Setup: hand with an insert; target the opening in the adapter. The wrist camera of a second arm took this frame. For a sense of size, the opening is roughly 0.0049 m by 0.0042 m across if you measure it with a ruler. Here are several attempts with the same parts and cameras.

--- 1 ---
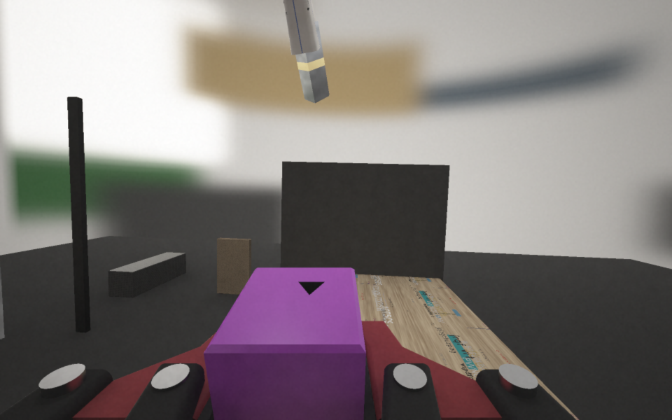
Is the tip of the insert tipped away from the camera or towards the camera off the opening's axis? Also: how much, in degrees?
Away, 20°
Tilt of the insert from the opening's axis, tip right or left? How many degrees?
Right, 10°
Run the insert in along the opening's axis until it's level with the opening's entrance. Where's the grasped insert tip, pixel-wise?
(319, 279)
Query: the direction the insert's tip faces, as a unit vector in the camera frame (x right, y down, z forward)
[0.15, 0.80, 0.58]

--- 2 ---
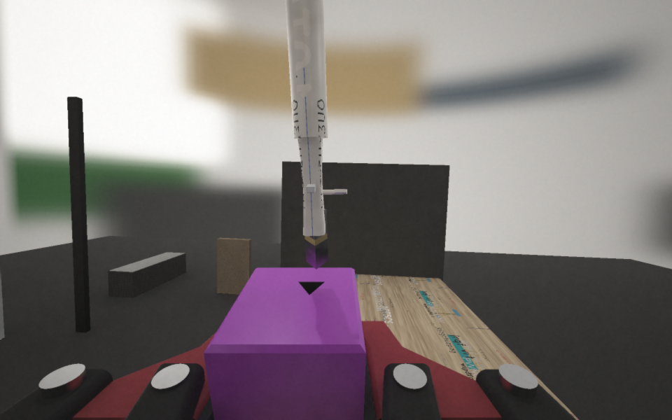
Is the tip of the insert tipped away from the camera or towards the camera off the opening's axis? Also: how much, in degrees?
Towards, 2°
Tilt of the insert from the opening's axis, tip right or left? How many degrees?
Right, 1°
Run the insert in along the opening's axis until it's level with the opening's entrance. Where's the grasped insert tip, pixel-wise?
(317, 282)
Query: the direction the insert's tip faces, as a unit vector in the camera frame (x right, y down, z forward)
[0.03, 0.97, 0.23]

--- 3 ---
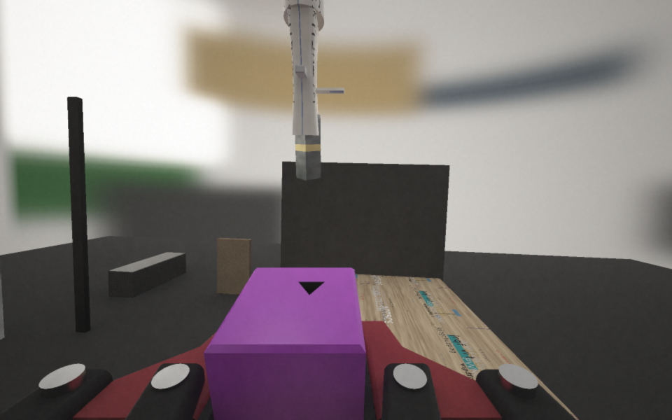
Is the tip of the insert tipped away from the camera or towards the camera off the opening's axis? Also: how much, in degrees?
0°
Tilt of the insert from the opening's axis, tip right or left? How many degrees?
0°
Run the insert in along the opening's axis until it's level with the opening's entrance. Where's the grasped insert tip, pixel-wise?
(310, 286)
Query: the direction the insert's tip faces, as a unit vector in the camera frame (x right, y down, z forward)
[-0.01, 0.96, 0.26]

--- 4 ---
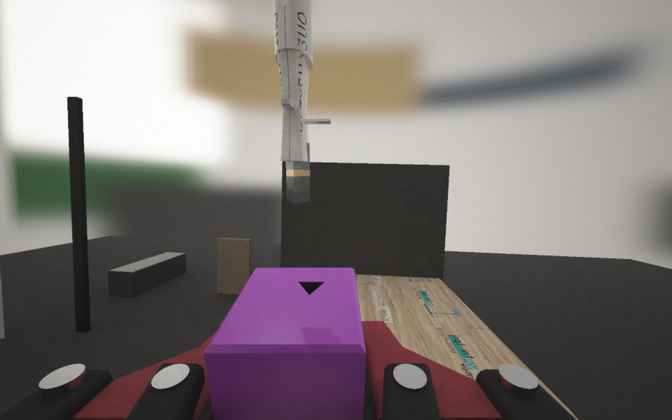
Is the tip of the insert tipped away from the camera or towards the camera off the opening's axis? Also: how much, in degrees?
Towards, 7°
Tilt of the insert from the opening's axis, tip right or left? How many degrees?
Left, 1°
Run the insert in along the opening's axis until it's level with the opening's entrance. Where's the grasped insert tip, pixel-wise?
(300, 283)
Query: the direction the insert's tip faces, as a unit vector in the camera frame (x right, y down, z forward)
[0.00, 0.99, 0.14]

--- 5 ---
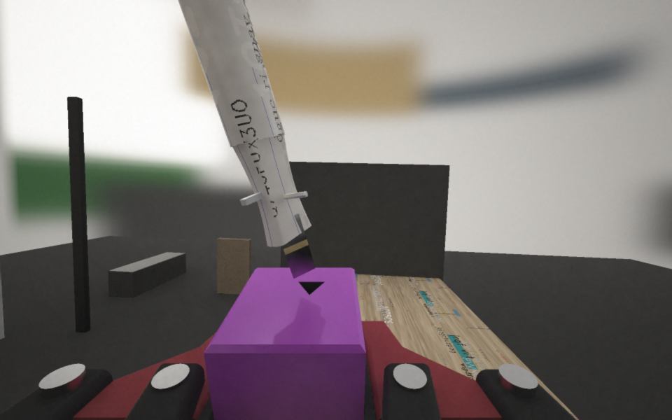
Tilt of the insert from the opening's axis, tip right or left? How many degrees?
Right, 14°
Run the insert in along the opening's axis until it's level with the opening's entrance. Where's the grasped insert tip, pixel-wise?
(303, 292)
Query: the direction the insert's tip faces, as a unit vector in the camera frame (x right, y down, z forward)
[0.25, 0.93, 0.26]

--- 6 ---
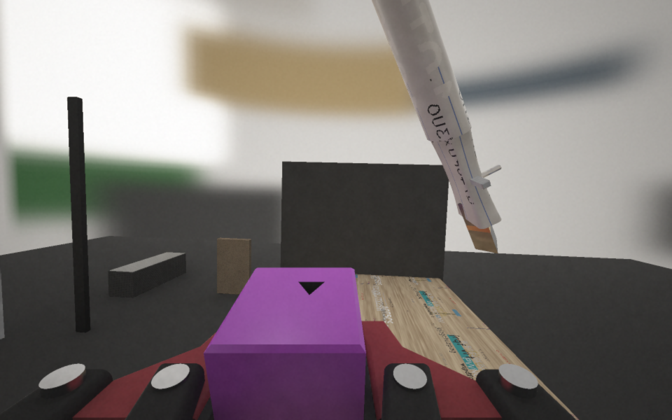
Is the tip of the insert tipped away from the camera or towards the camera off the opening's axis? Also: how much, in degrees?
Away, 12°
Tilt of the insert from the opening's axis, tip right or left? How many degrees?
Right, 26°
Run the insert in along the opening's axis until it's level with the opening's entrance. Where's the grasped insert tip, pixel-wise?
(483, 284)
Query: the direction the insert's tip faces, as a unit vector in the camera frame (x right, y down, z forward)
[0.47, 0.83, 0.31]
